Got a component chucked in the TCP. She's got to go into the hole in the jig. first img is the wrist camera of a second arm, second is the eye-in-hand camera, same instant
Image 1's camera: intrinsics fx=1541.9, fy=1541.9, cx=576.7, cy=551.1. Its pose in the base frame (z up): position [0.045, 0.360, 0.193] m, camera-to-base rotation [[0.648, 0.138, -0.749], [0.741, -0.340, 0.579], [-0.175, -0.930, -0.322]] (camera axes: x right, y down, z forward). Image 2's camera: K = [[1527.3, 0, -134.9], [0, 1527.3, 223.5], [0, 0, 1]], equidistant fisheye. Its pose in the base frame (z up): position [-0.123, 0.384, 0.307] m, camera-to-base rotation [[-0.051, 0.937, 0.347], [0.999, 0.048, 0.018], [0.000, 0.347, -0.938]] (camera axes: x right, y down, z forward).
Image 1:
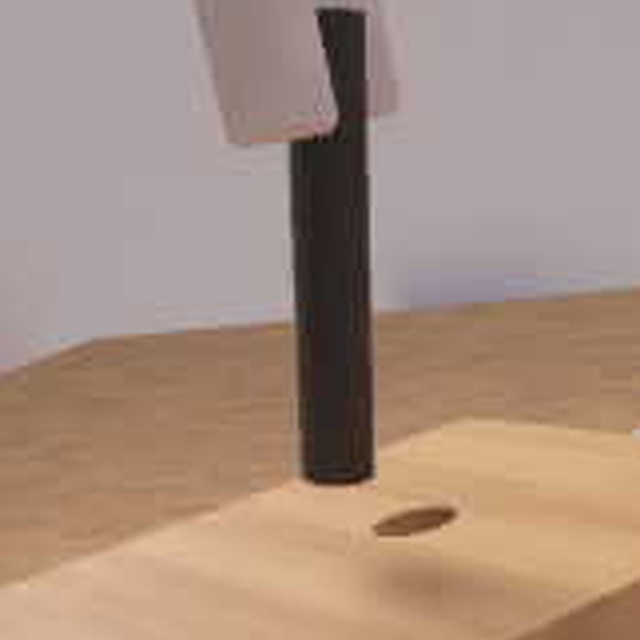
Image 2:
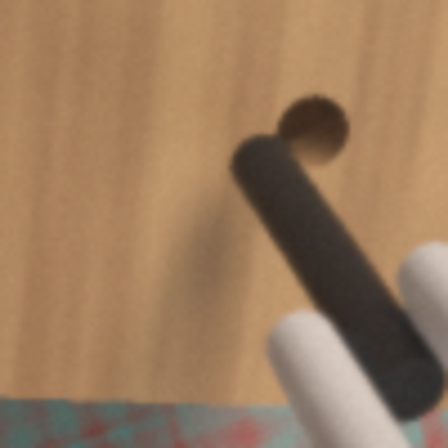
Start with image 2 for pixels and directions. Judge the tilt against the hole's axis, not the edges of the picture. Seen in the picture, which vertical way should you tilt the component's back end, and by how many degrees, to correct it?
Up, 10°

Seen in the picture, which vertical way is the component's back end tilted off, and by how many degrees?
Down, 10°

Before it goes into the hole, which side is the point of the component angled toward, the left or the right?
It's angled toward the left.

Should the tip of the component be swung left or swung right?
It should be swung right.

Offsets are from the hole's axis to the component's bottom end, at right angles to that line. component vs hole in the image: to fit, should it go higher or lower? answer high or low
high

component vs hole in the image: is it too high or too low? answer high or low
low

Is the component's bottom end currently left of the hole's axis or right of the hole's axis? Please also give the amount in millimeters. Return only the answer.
left, 8.0 mm

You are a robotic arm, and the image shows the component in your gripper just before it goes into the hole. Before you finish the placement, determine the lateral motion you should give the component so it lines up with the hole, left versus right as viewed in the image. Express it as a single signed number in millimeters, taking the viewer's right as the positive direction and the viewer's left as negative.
+8.0 mm
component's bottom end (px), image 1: (338, 474)
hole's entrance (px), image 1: (414, 521)
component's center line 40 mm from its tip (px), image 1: (324, 17)
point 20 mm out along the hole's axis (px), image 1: (370, 321)
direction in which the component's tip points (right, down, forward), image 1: [-0.03, 0.93, 0.37]
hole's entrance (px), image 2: (312, 132)
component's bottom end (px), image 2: (259, 162)
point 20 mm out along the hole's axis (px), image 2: (367, 191)
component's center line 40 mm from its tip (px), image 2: (409, 386)
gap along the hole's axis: 7.6 mm
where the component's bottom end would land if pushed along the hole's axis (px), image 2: (243, 140)
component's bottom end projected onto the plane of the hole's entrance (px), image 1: (356, 551)

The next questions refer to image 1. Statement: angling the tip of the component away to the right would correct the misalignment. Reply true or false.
true

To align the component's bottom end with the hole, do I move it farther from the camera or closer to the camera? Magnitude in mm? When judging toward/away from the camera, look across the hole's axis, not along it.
farther, 5.3 mm

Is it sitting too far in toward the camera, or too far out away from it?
Too far in toward the camera
